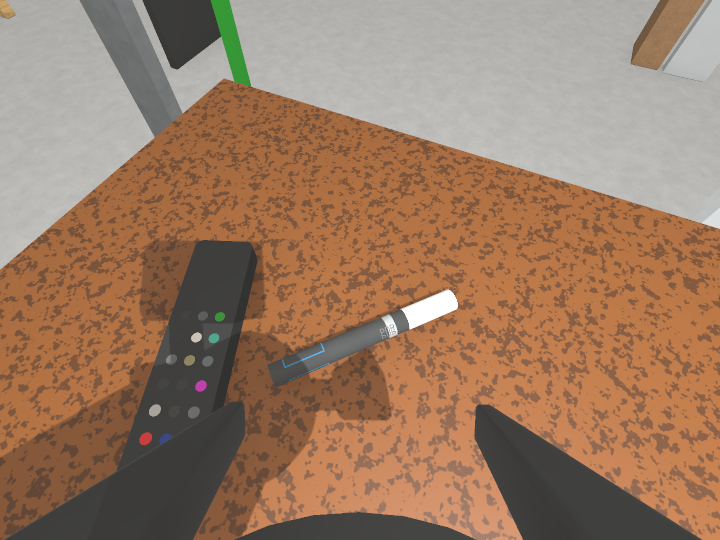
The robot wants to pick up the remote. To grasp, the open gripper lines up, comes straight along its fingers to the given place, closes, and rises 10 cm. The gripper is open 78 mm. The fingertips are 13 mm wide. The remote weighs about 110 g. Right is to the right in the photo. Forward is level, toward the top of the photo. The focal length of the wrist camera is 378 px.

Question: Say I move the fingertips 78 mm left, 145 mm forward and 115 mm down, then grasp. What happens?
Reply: A finger hits the remote on the way in.

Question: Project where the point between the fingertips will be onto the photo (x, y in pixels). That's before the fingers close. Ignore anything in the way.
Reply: [262, 256]

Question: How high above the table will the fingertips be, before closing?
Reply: 9 mm
